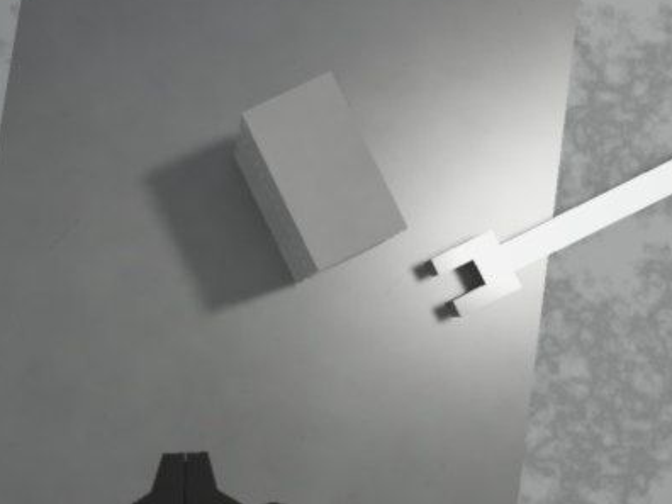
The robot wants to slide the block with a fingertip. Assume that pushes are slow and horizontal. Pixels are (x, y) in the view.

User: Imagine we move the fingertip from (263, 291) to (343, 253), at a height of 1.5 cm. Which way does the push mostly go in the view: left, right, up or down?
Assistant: right

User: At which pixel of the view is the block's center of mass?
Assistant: (311, 188)

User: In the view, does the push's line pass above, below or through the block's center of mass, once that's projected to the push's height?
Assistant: Below it

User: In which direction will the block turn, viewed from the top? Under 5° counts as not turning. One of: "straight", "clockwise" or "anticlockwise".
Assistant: anticlockwise
